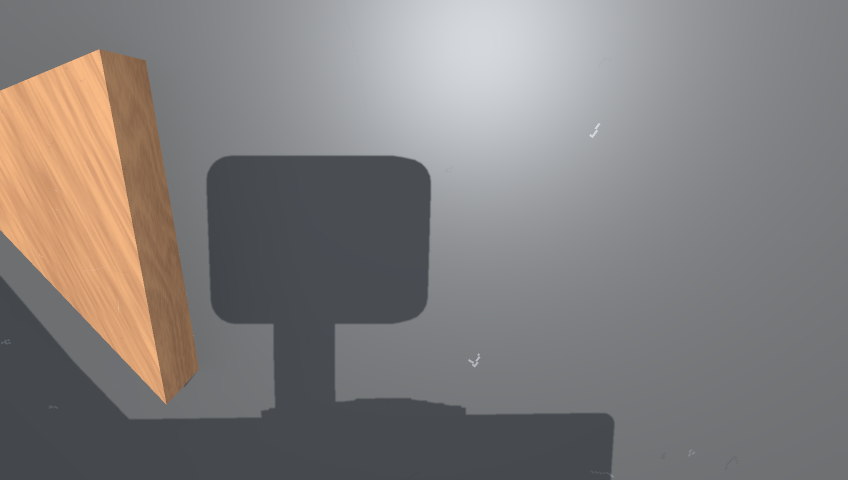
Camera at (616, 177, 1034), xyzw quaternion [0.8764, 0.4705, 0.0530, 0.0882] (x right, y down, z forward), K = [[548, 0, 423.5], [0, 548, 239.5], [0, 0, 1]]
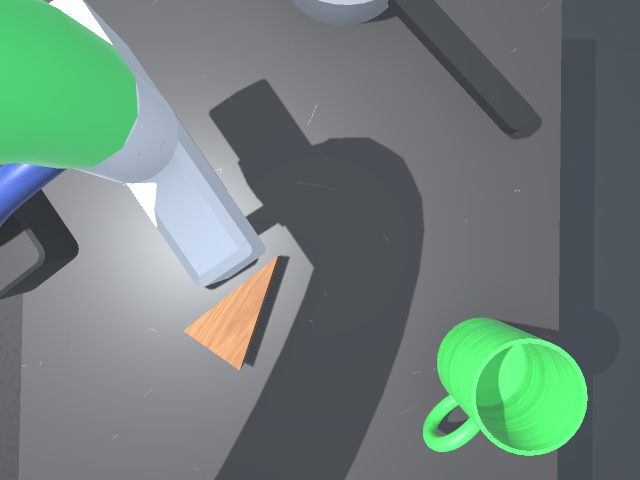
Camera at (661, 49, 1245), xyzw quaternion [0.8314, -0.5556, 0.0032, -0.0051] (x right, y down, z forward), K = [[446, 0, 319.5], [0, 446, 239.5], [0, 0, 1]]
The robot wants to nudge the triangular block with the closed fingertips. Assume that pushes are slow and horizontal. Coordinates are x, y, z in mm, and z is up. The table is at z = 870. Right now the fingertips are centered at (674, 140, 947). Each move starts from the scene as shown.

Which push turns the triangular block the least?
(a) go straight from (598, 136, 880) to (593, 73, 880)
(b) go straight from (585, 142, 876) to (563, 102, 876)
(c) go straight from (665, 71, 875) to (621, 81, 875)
(c)

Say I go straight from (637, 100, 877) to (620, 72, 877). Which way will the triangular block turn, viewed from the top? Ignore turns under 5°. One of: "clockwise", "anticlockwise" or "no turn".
clockwise

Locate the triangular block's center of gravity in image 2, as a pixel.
(236, 316)

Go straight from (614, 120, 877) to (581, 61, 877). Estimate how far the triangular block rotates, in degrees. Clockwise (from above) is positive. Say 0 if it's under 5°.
63

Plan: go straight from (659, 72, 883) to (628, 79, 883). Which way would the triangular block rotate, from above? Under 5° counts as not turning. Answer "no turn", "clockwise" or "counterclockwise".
no turn
